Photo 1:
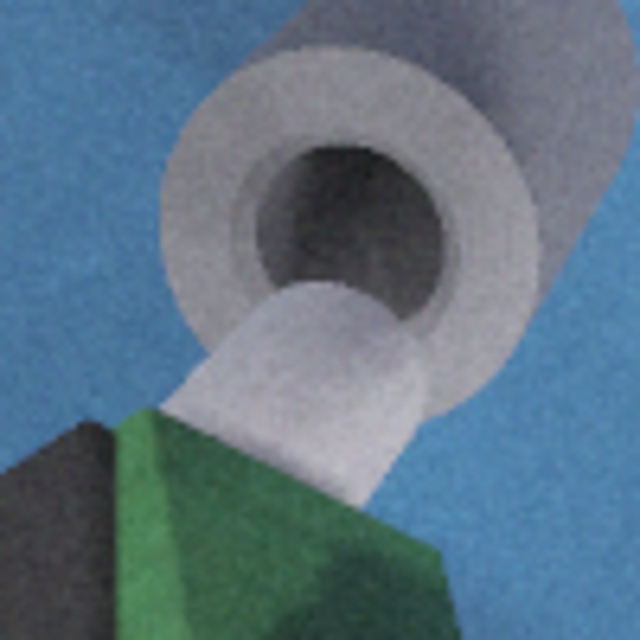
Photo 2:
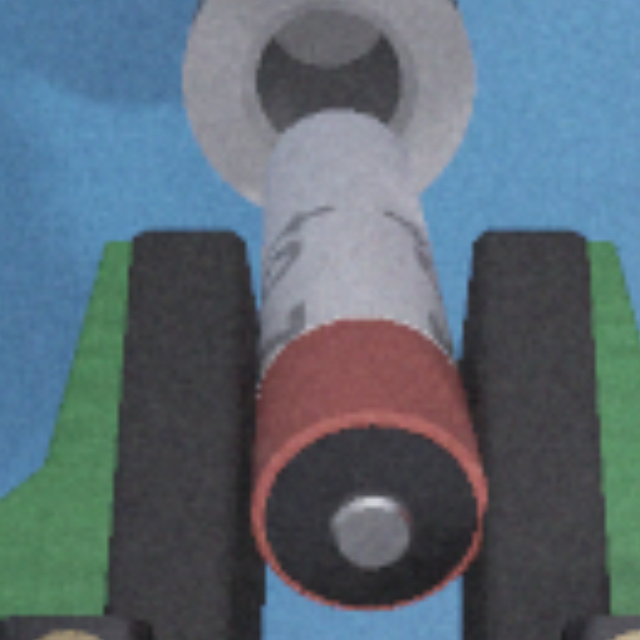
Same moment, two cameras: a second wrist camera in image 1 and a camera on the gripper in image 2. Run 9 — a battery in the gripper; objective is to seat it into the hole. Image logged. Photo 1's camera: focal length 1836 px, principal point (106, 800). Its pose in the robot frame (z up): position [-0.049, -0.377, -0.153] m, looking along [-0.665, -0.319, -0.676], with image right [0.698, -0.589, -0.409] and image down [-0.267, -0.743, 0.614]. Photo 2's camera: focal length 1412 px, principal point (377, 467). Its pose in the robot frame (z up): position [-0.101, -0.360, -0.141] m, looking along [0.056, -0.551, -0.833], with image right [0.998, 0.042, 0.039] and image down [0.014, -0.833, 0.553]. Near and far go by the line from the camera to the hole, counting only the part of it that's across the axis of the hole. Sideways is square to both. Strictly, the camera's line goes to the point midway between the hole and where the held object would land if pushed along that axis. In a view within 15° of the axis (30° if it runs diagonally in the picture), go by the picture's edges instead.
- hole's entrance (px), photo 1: (341, 250)
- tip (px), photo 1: (330, 377)
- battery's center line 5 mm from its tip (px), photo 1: (296, 418)
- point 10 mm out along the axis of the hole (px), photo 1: (279, 330)
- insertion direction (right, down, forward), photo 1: [0.41, -0.61, 0.68]
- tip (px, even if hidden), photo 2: (339, 181)
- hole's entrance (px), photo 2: (329, 88)
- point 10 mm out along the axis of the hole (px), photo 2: (331, 136)
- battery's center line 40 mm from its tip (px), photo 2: (366, 473)
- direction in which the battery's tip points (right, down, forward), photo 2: [-0.06, -0.51, 0.86]
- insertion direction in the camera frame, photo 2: [-0.04, -0.55, 0.83]
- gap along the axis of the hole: 0.0095 m
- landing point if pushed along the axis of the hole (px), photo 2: (337, 134)
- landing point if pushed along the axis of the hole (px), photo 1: (386, 298)
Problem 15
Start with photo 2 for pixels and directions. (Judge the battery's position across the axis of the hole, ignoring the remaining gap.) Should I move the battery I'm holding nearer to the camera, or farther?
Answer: I should move it nearer.
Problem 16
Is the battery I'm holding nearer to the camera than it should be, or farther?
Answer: It's farther than it should be.
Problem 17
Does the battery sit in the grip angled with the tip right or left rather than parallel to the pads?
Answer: left
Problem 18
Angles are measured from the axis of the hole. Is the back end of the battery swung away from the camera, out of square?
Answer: No
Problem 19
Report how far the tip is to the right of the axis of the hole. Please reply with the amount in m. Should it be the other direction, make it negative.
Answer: 0.0004
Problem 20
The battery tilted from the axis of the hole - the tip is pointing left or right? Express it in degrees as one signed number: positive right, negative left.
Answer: -1
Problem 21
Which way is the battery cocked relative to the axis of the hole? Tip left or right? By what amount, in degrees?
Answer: left, 1°
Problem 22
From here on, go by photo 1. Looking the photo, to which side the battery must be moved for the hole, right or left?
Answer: Left
